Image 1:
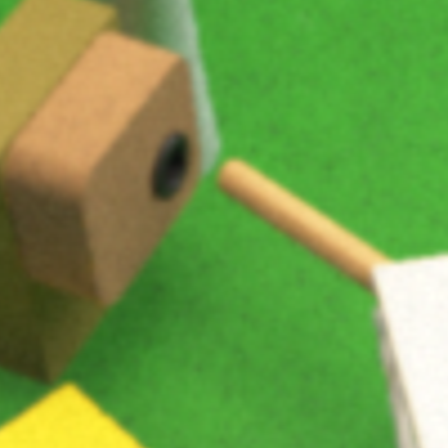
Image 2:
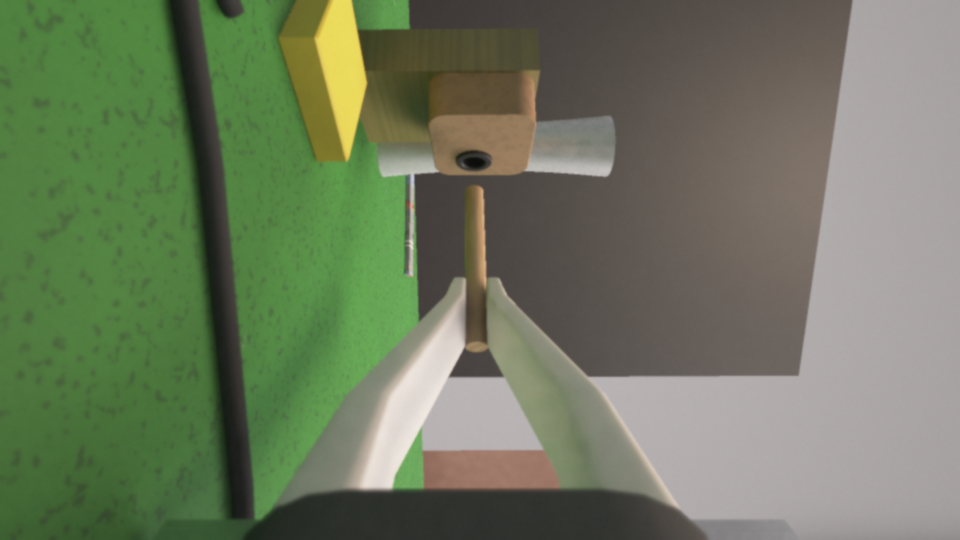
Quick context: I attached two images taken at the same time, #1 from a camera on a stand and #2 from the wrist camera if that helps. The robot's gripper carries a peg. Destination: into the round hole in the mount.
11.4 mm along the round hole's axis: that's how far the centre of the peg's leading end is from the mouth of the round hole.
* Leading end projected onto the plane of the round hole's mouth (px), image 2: [473, 166]
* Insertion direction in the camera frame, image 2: [-0.01, -0.95, 0.32]
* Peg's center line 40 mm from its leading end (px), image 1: [369, 270]
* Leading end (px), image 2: [473, 191]
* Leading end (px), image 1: [229, 175]

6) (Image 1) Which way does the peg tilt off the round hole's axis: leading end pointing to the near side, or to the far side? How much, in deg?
Far side, 12 degrees

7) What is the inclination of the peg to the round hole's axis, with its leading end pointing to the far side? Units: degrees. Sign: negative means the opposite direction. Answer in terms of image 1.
12
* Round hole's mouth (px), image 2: [473, 163]

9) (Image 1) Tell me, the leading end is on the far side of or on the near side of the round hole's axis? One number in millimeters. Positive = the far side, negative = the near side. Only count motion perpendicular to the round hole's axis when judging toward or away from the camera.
1.7

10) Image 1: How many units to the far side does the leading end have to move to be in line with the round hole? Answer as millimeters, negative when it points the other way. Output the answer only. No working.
-1.7
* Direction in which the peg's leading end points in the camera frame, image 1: [-0.75, -0.55, 0.37]
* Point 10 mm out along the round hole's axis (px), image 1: [217, 182]
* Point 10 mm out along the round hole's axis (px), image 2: [473, 185]
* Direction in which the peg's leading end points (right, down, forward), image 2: [-0.02, -0.81, 0.59]
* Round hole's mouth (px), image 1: [175, 167]
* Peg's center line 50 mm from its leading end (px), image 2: [475, 297]
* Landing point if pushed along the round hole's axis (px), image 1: [181, 159]

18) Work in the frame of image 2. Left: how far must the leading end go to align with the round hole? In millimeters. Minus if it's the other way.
0.0
